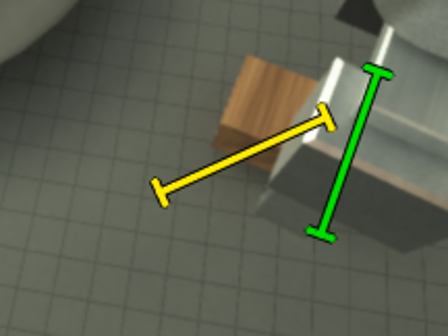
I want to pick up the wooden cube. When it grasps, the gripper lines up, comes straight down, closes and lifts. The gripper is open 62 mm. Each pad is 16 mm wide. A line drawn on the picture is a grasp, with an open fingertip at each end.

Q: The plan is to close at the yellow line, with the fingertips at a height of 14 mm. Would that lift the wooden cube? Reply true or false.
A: false
